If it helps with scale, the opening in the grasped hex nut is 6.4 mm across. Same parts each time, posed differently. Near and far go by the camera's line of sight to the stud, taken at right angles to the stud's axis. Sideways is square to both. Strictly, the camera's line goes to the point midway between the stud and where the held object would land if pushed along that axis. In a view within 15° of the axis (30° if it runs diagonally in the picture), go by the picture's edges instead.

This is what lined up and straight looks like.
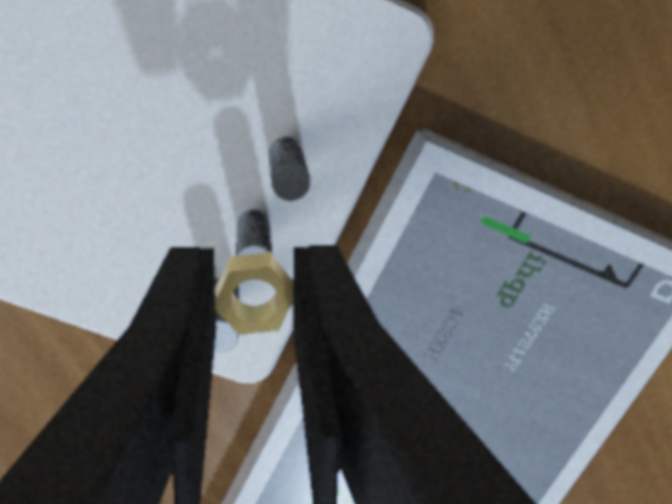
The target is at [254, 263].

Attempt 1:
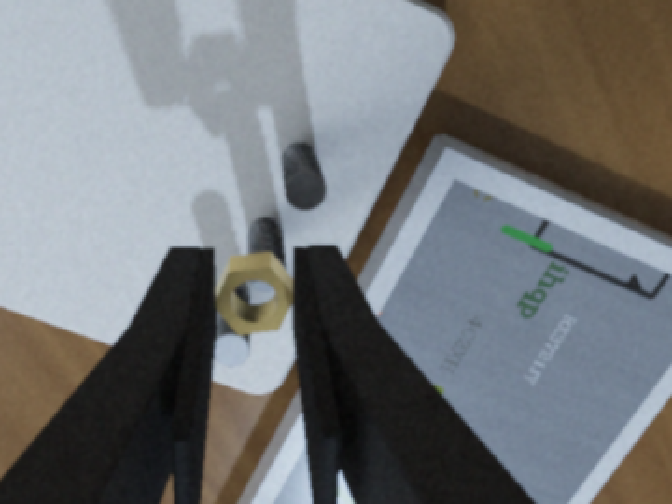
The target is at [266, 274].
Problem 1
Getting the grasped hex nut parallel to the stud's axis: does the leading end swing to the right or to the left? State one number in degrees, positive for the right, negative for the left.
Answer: -1
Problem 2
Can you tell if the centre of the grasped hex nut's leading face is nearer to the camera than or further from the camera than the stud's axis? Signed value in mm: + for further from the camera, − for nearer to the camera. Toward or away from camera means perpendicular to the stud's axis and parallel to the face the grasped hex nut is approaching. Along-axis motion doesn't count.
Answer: 0.0
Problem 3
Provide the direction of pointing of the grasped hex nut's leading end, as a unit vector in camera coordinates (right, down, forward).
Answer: [-0.02, -0.37, 0.93]

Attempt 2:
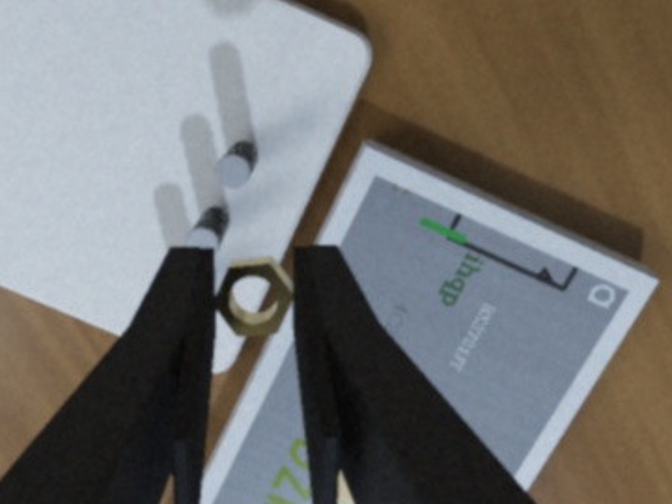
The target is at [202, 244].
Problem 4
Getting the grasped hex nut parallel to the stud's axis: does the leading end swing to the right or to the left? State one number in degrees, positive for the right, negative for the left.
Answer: -2
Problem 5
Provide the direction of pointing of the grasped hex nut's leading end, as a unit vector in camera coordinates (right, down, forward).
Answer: [0.05, -0.14, 0.99]

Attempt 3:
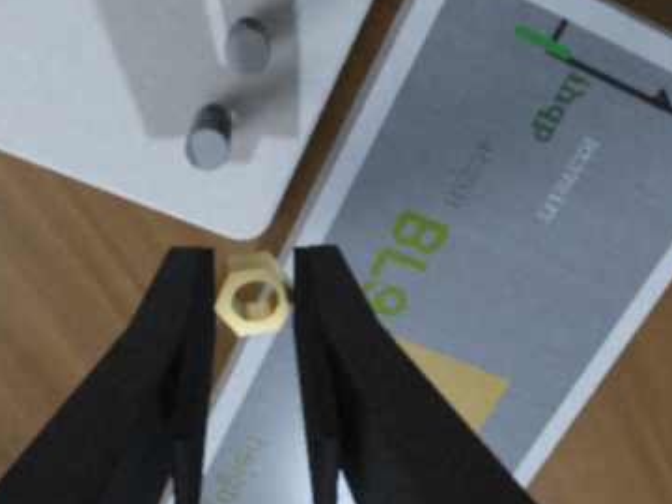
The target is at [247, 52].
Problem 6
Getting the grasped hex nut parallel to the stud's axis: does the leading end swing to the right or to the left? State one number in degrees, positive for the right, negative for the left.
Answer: +6
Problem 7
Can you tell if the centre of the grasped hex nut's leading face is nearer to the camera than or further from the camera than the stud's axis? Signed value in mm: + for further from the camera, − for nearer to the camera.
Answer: +31.6
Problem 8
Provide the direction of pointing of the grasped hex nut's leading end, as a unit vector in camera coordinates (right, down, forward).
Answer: [-0.14, -0.38, 0.91]

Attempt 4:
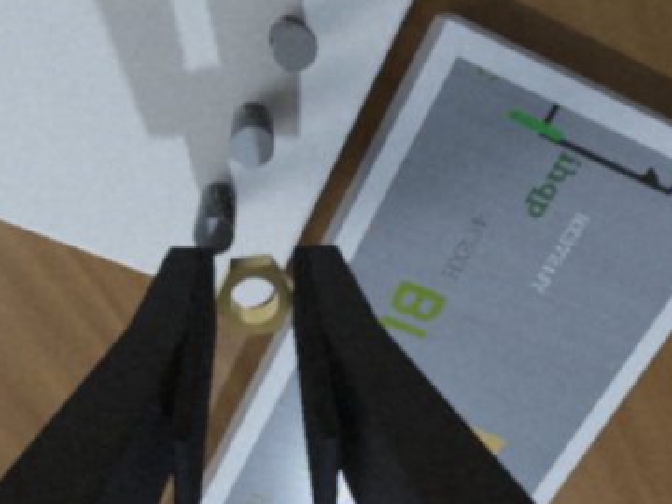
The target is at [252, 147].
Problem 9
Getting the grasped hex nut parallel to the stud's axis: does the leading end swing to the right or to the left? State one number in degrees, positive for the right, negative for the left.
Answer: +1
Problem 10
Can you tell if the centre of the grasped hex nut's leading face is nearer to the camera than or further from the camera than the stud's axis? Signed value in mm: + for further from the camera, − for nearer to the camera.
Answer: +20.0
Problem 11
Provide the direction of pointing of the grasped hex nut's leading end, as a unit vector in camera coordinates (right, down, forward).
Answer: [-0.05, -0.26, 0.97]

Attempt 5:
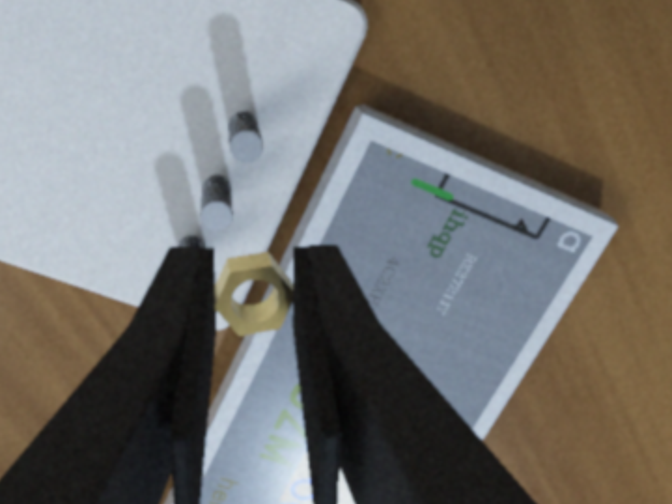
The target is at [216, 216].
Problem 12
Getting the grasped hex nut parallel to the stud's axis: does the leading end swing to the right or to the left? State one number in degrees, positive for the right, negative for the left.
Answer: +4
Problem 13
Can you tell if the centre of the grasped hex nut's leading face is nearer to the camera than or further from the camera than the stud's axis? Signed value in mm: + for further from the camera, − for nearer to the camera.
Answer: +0.2
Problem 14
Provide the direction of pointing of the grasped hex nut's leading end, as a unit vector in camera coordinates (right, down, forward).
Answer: [-0.14, -0.34, 0.93]
